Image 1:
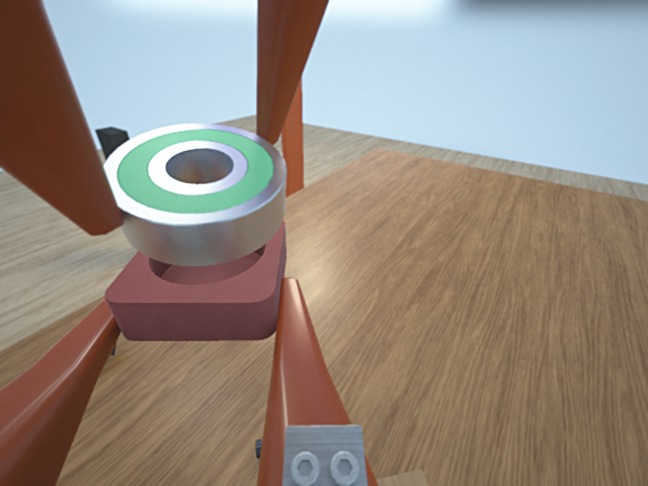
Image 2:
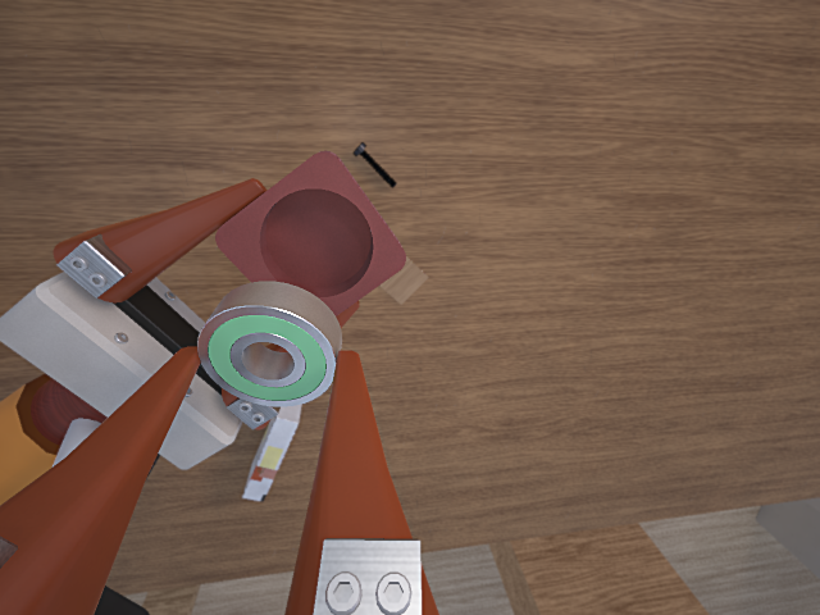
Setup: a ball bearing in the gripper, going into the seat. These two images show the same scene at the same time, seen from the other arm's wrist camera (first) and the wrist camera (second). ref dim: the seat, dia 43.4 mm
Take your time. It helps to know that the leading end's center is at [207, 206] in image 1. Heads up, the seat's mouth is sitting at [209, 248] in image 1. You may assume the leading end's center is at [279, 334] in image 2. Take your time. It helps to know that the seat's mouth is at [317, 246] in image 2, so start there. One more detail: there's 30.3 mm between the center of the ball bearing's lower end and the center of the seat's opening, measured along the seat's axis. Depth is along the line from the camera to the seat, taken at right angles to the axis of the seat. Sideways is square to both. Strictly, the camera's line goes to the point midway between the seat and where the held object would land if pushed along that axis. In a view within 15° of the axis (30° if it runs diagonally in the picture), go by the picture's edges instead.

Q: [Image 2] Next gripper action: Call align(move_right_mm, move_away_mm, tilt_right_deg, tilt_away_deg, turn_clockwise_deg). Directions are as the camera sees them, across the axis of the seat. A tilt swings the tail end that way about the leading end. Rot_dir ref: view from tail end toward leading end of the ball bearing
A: align(4.2, -25.8, 3, -15, 0)
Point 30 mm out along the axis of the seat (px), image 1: [194, 175]
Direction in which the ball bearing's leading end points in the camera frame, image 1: [-0.13, 0.68, 0.72]
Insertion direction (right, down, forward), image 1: [-0.02, 0.84, 0.55]
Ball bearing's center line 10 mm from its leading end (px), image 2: [271, 354]
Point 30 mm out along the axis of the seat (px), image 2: [312, 268]
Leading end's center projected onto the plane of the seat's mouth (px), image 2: [290, 301]
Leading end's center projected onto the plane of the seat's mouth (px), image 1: [224, 288]
